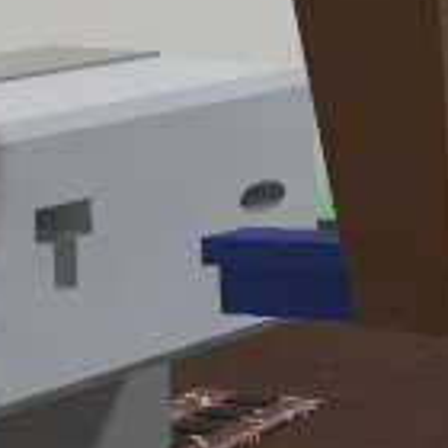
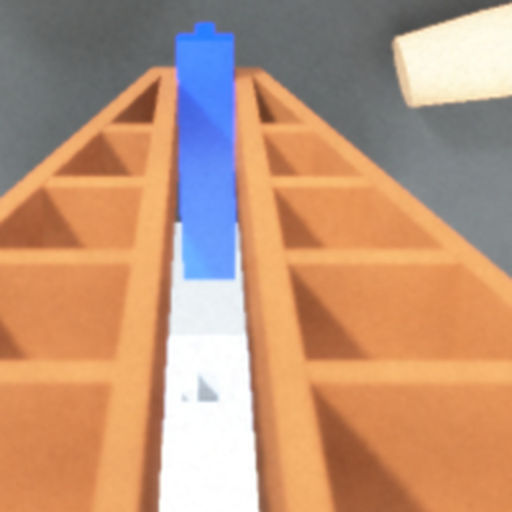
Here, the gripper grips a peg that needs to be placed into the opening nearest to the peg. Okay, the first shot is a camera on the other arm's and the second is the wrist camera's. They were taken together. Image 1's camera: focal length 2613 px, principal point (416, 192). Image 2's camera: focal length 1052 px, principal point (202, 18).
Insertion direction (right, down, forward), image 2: [0.00, 0.97, 0.25]
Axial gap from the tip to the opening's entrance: 20 mm
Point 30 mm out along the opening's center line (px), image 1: (318, 275)
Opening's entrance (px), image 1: (64, 247)
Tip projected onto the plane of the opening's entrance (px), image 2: (208, 383)
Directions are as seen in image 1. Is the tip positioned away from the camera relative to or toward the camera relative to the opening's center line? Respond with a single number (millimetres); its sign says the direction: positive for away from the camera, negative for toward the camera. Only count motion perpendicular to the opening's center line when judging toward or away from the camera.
0
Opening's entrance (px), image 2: (208, 385)
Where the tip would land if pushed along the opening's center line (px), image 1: (64, 254)
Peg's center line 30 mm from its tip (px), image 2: (205, 75)
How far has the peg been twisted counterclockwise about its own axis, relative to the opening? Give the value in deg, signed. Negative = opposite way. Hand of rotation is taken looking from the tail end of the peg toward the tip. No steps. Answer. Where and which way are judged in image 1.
-1
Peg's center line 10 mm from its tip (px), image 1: (315, 276)
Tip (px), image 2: (209, 266)
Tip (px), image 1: (226, 272)
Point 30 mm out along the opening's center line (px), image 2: (209, 203)
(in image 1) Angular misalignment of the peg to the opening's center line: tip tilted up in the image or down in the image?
Down
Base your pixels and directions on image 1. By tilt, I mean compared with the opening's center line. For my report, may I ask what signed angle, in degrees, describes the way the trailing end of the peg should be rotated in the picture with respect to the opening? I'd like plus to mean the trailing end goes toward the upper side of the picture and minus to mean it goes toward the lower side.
-3°
